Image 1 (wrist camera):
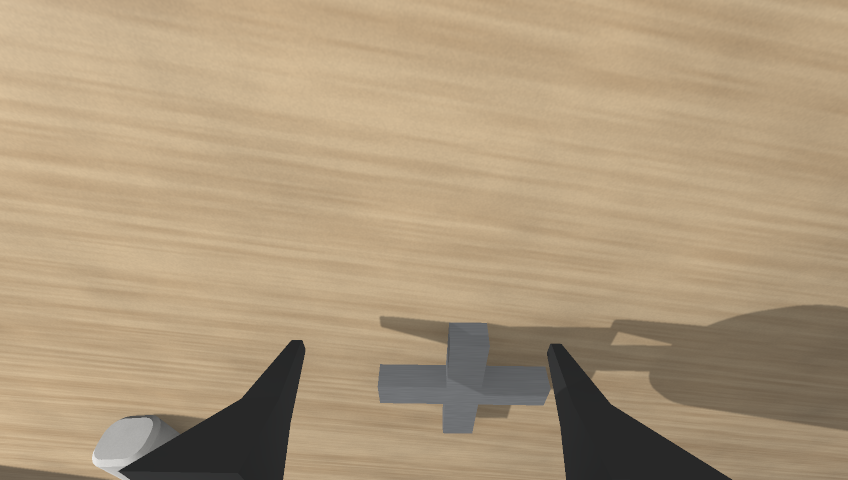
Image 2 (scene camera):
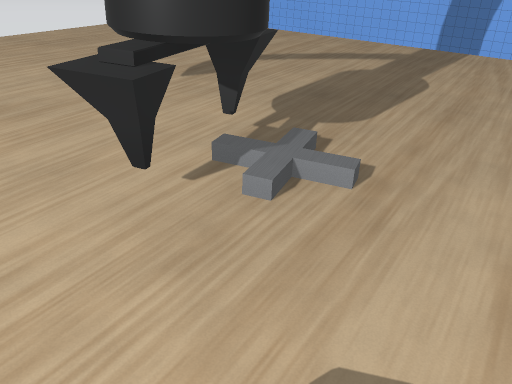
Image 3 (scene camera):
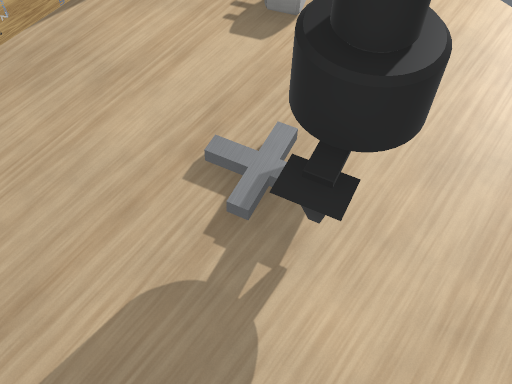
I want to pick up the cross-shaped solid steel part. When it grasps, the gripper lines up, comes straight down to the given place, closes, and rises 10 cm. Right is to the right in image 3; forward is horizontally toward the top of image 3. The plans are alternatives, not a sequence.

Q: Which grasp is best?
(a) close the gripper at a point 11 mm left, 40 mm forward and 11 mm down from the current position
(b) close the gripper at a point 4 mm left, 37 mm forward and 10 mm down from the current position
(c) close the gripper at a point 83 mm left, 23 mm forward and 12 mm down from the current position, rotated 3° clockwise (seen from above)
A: (c)

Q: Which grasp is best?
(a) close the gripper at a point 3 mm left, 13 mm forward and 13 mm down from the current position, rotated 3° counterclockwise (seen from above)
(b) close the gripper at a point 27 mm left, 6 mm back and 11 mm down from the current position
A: (b)

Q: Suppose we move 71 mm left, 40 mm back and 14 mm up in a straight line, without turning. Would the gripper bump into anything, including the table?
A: No.

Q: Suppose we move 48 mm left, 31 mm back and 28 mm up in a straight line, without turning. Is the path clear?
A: Yes
